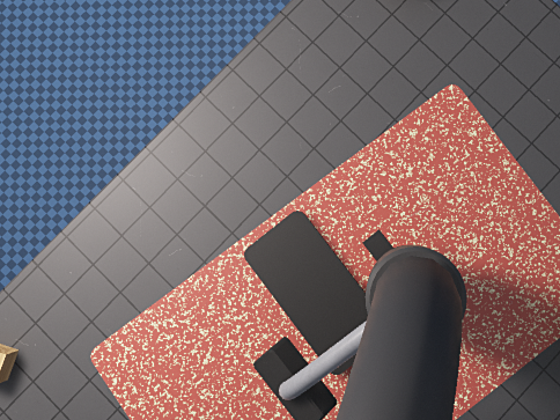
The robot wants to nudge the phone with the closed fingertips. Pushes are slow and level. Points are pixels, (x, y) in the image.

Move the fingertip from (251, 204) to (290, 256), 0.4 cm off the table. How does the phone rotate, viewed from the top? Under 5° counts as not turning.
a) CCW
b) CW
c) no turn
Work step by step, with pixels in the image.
In the image, it goes mostly down.
The center of mass is at (316, 291).
The push's line passes through the center of mass.
Pushing down, through the center of mass, slides it with almost no turn.
Answer: c
